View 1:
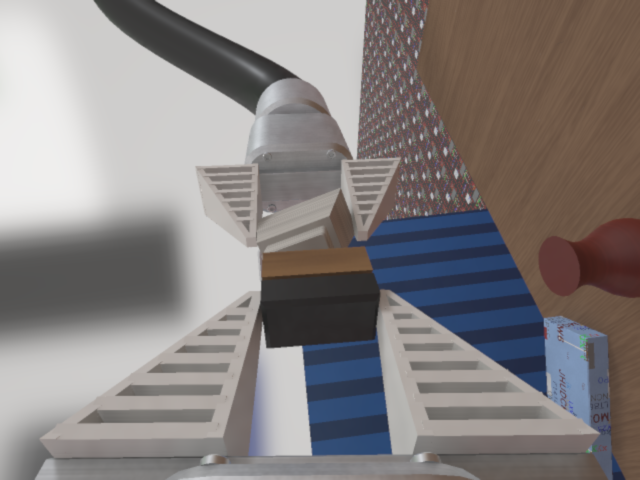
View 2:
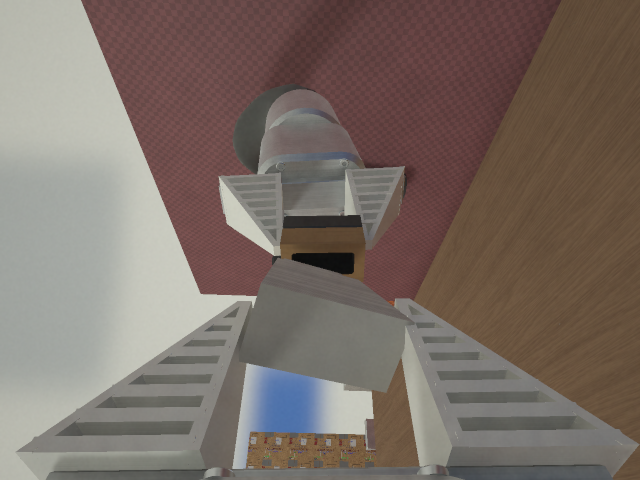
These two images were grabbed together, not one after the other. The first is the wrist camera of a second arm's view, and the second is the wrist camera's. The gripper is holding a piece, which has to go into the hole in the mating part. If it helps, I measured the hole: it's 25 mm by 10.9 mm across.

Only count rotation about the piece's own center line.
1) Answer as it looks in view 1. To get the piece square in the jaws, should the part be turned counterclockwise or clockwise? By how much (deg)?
clockwise, 19 degrees

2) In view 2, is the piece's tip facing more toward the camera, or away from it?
away
